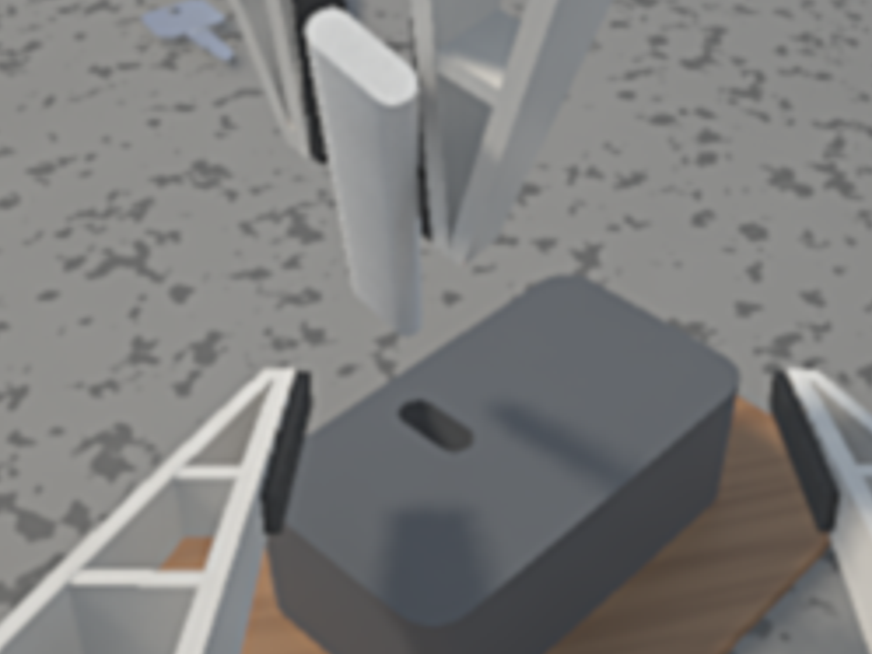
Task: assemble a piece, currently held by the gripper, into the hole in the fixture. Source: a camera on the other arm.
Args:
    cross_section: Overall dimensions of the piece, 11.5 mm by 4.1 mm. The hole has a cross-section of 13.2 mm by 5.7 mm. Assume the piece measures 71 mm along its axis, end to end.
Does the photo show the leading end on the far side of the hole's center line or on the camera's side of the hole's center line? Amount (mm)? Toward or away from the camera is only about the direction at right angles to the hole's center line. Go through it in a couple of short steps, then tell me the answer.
Leading end at [387, 304], hole at [435, 425]
Gap along the axis ≈ 18.4 mm
Pushed straight in, it lands at [393, 402]
Its miss has a component of 24.5 px away from the camera
Scale that way ≈ 4.76 px/mm
Offset = 24.5 / 4.76 = 5.1 mm
Answer: 5.1 mm to the far side
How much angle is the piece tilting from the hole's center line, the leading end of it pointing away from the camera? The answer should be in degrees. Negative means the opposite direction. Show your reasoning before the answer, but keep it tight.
If it were straight, the piece would be seen about 52° from end-on
It's seen about 17° from end-on
Its rear end leans 52 - 17 = 35° towards the camera, so its leading end points away from the camera
Answer: 35
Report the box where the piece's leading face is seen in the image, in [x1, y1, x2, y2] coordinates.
[353, 272, 422, 336]
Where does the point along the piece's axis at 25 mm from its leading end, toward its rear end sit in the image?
[380, 241]
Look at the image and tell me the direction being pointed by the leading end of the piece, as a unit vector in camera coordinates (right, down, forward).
[-0.04, 0.21, 0.98]
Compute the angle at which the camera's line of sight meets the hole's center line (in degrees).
46
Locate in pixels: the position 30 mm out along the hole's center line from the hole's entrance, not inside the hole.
[430, 256]
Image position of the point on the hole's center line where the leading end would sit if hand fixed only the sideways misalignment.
[432, 326]
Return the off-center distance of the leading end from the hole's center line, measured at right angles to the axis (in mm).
7.9
